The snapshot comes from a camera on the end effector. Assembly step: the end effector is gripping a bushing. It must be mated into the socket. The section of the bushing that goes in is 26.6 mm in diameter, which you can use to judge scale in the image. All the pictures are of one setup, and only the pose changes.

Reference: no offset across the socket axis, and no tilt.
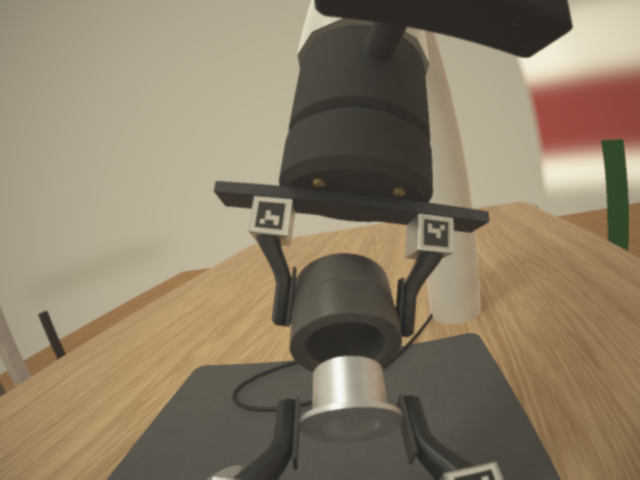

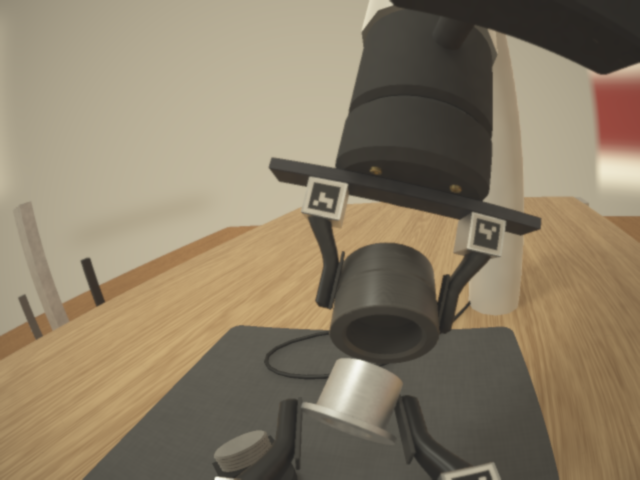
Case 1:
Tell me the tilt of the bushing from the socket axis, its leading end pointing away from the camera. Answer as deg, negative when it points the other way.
-8
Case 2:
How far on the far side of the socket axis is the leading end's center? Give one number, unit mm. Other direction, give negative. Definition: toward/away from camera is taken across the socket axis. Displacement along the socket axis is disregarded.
-4
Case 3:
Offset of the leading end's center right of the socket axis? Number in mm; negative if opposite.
-5
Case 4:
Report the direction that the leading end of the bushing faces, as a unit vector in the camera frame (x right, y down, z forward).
[0.41, -0.71, 0.57]

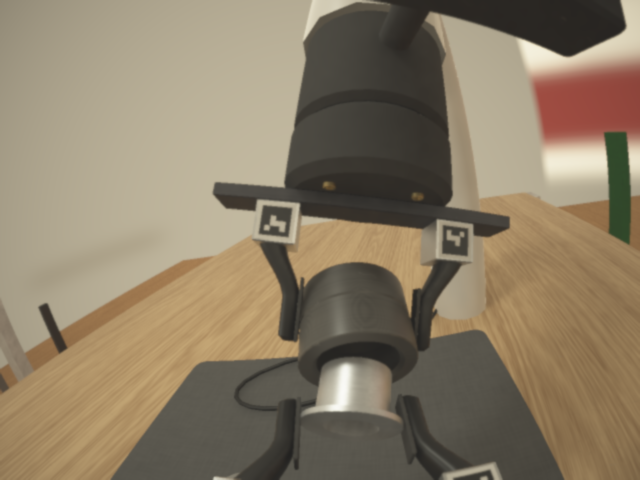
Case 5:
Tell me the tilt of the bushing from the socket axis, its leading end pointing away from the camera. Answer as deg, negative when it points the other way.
-1
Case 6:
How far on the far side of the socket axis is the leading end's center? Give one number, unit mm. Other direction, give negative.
2
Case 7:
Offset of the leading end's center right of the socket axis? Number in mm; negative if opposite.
-1
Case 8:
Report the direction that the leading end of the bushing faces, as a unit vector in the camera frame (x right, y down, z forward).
[0.14, -0.63, 0.77]

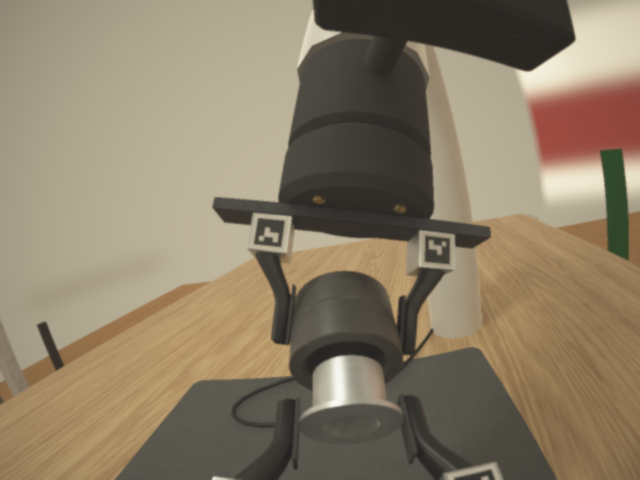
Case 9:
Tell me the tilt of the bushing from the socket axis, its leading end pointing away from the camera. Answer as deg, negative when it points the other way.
0
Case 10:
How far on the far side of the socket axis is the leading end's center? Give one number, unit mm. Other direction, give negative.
-3
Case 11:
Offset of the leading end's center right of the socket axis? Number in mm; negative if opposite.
0
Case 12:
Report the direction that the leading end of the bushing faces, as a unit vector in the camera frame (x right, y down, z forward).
[0.00, -0.54, 0.84]

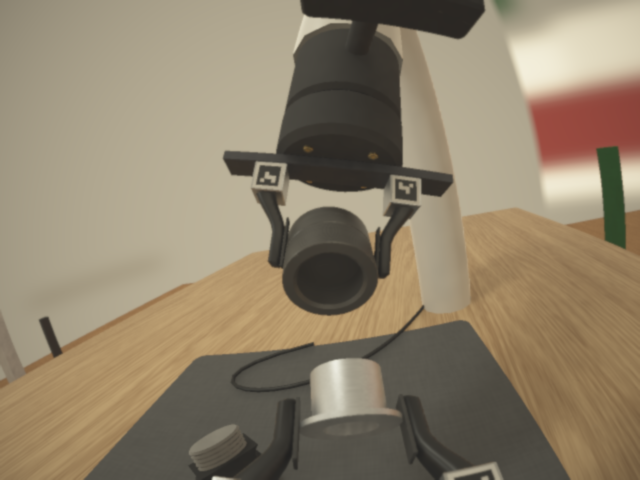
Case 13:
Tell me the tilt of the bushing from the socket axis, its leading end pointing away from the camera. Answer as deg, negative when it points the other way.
-9
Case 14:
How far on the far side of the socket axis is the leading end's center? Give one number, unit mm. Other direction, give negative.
6
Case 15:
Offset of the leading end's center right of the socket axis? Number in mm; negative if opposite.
4
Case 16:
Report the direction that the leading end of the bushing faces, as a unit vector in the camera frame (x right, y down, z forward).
[-0.05, -0.67, 0.75]

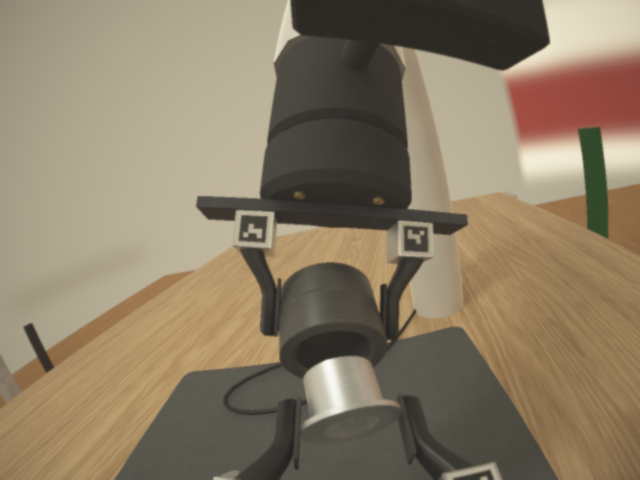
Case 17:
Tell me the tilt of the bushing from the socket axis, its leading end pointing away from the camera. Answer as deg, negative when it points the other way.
-2
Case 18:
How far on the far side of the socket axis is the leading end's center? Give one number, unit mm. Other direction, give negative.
-6
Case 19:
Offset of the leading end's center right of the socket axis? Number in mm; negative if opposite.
1
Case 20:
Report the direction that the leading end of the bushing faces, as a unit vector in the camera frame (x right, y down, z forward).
[-0.18, -0.59, 0.79]

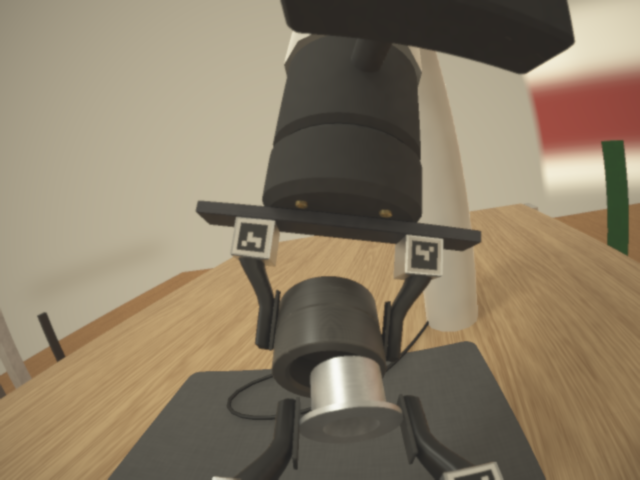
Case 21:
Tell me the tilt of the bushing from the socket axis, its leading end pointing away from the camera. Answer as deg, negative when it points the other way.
0
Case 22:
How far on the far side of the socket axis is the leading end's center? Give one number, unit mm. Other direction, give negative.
-5
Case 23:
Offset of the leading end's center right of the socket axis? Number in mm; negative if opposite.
6
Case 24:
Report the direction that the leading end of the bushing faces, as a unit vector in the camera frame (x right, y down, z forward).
[-0.05, -0.58, 0.82]

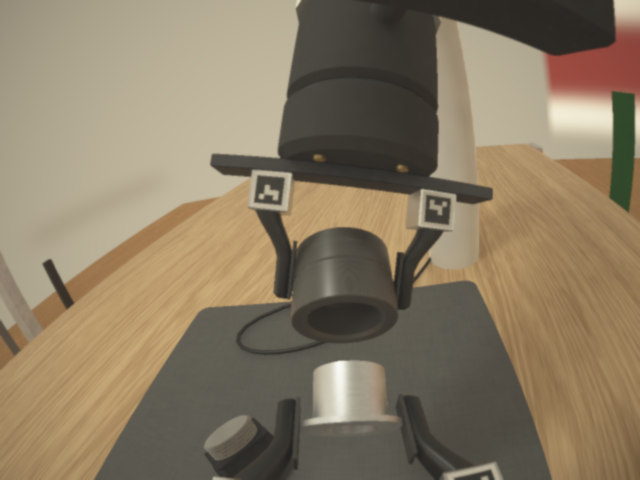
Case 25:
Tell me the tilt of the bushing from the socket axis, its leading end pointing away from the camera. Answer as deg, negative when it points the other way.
1
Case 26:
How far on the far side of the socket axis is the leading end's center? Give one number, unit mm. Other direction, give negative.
-6
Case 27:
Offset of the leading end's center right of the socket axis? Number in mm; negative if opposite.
1
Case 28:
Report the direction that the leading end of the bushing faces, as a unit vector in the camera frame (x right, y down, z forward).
[0.01, -0.73, 0.68]
